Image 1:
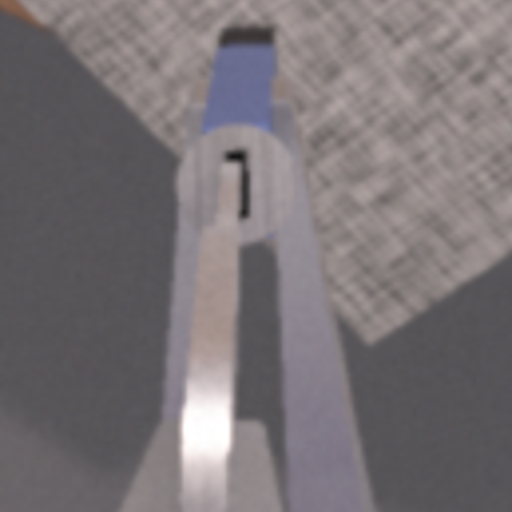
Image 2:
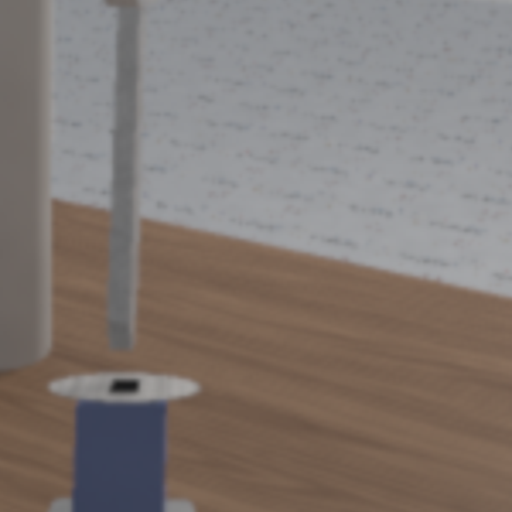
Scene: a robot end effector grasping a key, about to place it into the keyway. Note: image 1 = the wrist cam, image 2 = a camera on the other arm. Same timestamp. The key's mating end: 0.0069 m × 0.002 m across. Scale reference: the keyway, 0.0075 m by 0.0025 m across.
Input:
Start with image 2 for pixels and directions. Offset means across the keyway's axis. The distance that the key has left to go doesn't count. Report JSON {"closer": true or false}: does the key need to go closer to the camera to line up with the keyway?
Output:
{"closer": true}
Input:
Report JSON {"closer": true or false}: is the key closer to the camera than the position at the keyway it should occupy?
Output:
{"closer": false}
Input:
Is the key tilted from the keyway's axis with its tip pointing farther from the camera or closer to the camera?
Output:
Farther
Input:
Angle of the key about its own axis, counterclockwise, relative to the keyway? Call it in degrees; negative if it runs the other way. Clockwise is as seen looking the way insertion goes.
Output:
-4
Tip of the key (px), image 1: (231, 171)
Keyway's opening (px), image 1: (237, 184)
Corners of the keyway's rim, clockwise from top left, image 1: (224, 150), (248, 149), (250, 218), (226, 219)
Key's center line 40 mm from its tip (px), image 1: (212, 423)
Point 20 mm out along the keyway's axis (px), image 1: (228, 264)
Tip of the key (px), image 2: (122, 346)
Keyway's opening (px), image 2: (124, 387)
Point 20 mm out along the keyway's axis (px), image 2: (132, 143)
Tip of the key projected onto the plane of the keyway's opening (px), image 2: (120, 382)
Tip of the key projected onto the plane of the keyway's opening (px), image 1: (232, 161)
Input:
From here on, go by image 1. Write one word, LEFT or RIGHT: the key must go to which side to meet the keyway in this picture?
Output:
RIGHT
